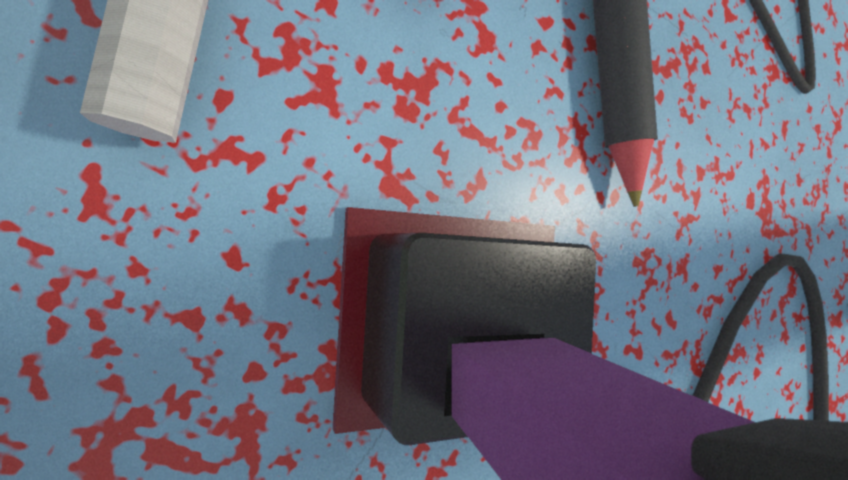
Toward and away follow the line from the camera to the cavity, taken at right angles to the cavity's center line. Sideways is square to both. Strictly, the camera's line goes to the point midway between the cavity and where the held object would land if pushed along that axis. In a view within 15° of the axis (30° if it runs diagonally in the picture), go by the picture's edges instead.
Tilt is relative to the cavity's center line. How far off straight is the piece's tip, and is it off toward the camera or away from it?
8°, away from the camera
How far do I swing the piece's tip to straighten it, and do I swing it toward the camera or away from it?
8°, toward the camera
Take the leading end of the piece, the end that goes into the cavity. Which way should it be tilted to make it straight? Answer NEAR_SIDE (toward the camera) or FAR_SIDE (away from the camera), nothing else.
NEAR_SIDE
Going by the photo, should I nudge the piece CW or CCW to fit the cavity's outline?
Nudge it 3° CW.
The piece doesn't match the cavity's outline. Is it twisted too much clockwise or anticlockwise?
anticlockwise
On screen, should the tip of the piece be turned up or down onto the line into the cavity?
down
